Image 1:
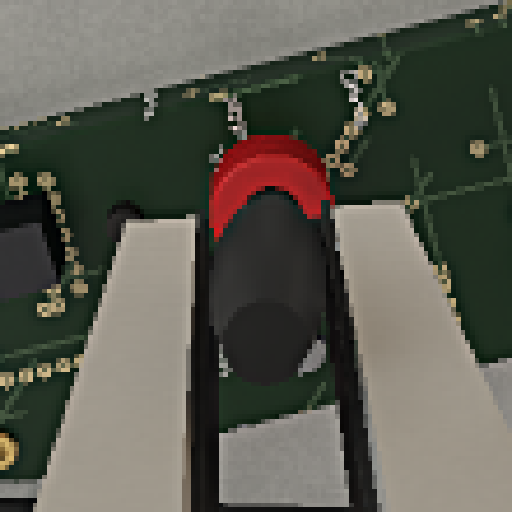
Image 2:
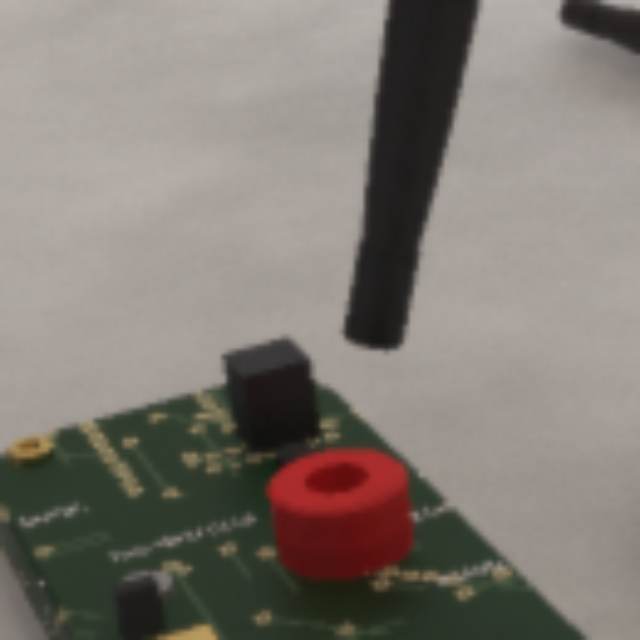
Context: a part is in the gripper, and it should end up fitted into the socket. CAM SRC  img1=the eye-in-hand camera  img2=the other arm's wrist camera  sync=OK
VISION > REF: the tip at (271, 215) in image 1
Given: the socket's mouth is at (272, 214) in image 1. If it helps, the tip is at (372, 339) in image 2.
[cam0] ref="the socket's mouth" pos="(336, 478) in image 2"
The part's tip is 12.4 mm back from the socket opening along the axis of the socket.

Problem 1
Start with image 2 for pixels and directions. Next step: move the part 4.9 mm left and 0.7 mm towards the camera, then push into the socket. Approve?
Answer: No. Tilt the part's rear end 17° left and 3° towards the camera, pivoting on its tip. Then make that move, and push it straight in.
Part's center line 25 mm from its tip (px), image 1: (270, 243)
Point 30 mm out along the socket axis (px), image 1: (283, 349)
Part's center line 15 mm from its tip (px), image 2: (402, 176)
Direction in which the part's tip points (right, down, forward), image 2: [-0.15, 0.95, 0.26]
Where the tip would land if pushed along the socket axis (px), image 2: (390, 467)
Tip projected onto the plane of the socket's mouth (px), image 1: (268, 168)
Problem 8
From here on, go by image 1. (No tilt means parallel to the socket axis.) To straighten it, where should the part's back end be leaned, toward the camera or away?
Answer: It should be leaned away from the camera.
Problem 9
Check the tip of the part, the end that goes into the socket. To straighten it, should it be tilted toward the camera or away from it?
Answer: Toward the camera
